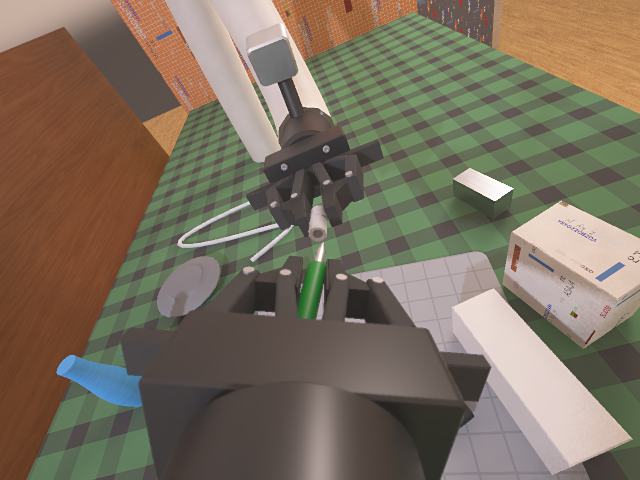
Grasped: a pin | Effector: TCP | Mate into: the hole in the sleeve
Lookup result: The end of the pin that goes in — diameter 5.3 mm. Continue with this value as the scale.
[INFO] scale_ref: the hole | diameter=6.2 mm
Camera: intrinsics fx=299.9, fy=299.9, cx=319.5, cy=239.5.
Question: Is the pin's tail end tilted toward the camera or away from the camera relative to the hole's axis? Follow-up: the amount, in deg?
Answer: Away, 4 degrees
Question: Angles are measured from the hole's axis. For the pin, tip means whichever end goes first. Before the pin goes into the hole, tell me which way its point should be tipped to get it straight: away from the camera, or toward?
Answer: Away
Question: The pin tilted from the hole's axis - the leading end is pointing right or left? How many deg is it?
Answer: Right, 7 degrees
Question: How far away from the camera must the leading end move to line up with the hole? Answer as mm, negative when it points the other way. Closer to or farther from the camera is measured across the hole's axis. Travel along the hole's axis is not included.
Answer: +3
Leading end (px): (323,242)
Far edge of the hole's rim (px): (317,238)
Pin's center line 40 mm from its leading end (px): (308,304)
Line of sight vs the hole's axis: 40 degrees
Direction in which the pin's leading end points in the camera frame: [0.17, -0.69, 0.71]
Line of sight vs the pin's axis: 45 degrees
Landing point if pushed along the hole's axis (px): (323,231)
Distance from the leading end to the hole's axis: 5 mm
